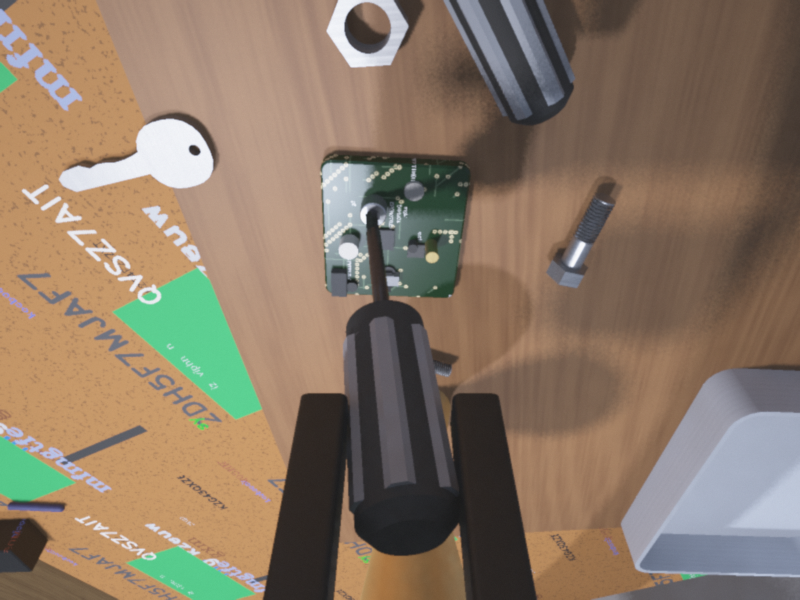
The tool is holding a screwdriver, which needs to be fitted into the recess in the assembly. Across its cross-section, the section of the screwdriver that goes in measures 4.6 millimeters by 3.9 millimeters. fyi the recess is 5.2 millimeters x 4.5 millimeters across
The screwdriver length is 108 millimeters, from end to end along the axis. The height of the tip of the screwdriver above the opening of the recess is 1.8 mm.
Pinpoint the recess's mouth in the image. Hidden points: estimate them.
(373, 215)

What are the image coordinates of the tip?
(371, 216)

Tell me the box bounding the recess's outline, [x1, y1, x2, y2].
[366, 209, 380, 222]

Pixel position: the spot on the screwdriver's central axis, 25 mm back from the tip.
(376, 261)

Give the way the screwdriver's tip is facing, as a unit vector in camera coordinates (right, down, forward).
[-0.10, -0.66, 0.75]

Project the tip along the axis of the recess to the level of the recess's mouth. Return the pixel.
(371, 213)

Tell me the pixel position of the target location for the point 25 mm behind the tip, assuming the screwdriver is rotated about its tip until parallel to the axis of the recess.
(367, 258)

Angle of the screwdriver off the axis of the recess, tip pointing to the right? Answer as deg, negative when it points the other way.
-6

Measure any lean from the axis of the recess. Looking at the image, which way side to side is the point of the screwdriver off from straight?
Left

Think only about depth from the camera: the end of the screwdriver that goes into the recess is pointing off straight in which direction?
Toward the camera

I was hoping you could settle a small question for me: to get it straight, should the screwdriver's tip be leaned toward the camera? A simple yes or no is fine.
No

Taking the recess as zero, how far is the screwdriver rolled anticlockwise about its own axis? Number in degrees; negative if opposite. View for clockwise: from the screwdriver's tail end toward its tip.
3

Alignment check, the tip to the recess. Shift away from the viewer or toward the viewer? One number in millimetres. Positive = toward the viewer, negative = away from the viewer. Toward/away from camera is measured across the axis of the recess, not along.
-0.8

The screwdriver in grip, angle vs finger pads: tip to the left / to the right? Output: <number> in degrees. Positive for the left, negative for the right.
6
